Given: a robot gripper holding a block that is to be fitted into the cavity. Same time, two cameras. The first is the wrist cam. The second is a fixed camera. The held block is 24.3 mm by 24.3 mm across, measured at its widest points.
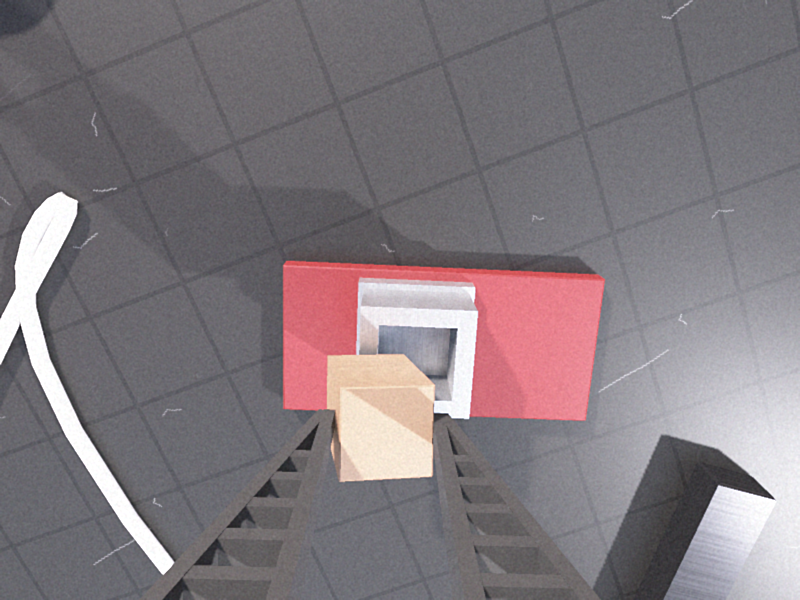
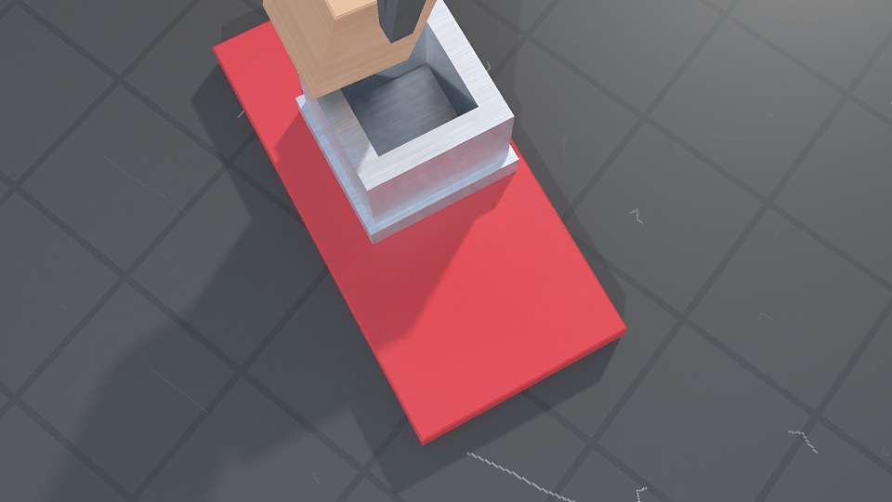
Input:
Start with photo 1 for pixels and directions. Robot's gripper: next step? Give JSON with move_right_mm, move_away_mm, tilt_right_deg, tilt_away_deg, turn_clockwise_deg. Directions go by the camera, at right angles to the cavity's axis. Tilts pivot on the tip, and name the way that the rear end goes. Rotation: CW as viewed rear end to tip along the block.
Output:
{"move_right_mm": 16.4, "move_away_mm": -7.6, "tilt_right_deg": -10, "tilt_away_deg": 9, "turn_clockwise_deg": 0}
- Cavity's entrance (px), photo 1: (416, 363)
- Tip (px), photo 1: (365, 392)
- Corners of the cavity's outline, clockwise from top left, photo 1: (378, 324), (458, 328), (452, 401), (375, 398)
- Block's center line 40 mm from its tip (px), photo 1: (386, 431)
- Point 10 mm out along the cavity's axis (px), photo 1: (417, 375)
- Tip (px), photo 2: (335, 33)
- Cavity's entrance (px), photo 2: (402, 86)
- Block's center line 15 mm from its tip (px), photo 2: (344, 3)
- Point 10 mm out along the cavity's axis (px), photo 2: (400, 65)
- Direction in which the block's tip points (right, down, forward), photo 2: [-0.23, 0.21, 0.95]
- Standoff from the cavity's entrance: 6 mm
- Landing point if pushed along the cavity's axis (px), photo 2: (338, 45)
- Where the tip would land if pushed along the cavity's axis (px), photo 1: (365, 385)

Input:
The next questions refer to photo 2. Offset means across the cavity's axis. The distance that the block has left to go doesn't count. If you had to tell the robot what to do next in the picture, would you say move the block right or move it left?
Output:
I'd say move it right.
